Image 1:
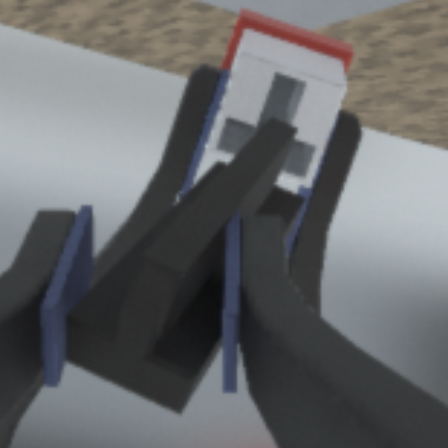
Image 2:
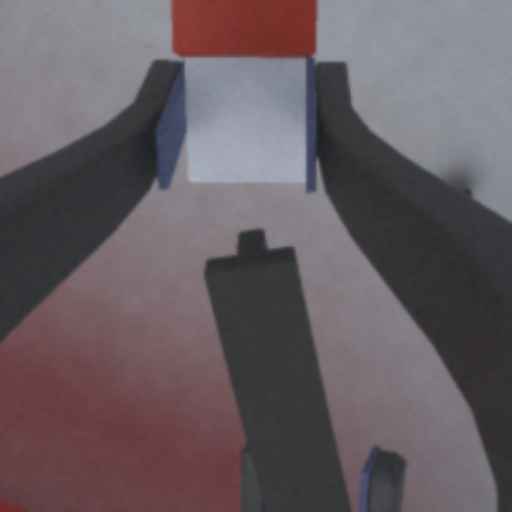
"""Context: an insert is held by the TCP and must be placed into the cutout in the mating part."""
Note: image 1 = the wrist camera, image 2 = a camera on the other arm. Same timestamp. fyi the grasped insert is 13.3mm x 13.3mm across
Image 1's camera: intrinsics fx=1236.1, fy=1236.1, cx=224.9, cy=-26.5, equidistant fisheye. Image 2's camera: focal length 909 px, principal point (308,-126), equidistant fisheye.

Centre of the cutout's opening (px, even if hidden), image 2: (250,164)
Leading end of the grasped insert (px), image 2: (249,245)
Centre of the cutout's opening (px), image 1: (275,121)
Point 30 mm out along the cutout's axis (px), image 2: (253,336)

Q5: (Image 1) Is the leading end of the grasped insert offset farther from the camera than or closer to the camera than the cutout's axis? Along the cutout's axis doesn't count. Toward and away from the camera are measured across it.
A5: Farther

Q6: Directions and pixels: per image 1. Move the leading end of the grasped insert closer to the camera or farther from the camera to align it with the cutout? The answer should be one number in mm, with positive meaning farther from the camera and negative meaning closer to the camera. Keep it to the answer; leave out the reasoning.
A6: -3.1
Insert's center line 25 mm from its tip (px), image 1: (229,213)
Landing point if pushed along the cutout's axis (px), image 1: (269,140)

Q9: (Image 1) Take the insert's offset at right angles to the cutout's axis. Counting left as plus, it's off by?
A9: 0.7 mm
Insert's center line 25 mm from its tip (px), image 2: (280,381)

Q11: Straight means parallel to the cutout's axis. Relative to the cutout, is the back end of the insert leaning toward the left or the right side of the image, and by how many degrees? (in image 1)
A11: Toward the left side, 9.8 degrees
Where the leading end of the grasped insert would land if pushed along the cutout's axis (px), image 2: (248,171)
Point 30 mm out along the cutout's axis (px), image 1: (272,183)
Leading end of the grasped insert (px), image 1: (268,164)

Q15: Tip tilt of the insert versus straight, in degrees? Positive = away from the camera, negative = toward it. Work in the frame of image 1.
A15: +2.7°

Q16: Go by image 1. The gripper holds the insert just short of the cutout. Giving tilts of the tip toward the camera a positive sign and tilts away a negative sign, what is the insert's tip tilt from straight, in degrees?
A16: -2.7°

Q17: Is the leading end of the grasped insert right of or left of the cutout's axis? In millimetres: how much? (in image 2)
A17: 0.4 mm left
